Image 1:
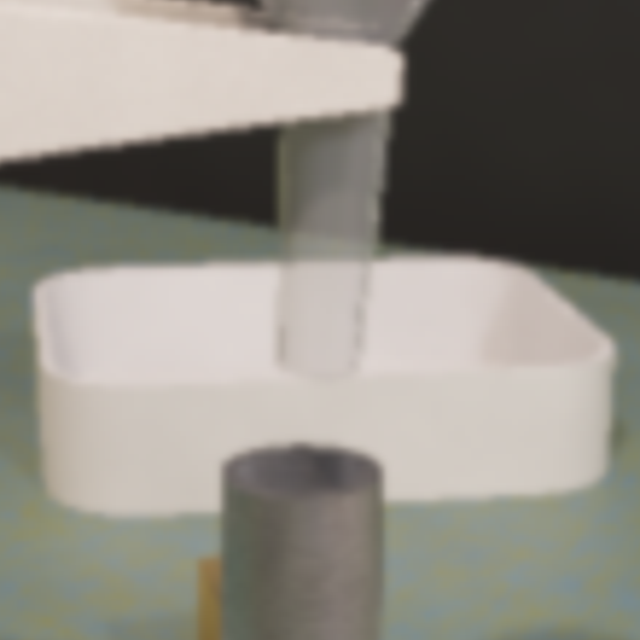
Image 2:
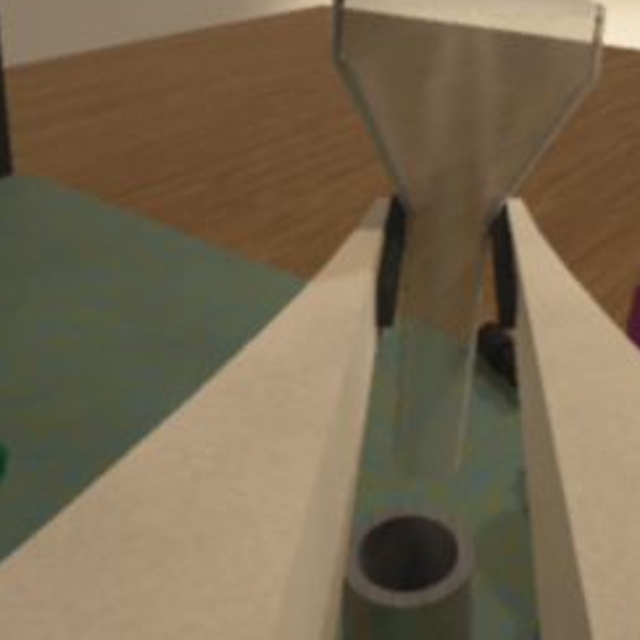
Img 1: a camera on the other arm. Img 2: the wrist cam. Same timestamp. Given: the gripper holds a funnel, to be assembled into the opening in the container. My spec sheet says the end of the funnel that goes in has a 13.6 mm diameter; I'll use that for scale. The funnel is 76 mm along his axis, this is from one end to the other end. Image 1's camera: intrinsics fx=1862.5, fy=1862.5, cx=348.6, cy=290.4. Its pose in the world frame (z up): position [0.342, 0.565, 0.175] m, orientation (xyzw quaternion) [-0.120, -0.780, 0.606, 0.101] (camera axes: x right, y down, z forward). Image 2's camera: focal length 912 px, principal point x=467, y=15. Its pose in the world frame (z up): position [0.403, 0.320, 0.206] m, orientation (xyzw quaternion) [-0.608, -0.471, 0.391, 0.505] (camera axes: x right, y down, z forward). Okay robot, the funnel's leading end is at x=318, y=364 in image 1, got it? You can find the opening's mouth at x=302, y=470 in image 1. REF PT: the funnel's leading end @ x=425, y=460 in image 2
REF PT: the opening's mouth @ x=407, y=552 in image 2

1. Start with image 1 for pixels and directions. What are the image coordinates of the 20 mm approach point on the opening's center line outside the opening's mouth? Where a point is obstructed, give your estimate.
x=303, y=323
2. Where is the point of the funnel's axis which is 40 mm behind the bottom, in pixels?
x=338, y=56
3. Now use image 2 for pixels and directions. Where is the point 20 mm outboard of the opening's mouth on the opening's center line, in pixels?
x=406, y=441
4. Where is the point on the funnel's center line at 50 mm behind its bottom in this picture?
x=454, y=161
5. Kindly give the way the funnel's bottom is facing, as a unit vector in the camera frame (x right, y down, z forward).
[-0.10, 0.99, 0.14]
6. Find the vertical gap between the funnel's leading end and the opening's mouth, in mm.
15.3 mm
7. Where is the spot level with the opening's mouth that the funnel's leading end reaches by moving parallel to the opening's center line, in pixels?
x=425, y=543
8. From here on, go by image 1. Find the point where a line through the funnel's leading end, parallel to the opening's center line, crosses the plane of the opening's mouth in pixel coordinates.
x=317, y=477
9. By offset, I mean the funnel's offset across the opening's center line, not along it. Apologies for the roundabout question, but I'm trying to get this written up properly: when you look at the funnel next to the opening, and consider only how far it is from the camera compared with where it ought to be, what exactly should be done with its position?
Move it farther from the camera
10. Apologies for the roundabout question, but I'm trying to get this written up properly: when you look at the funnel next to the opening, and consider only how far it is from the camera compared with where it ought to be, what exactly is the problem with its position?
It's too close to the camera
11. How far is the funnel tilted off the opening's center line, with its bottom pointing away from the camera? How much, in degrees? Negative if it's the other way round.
5
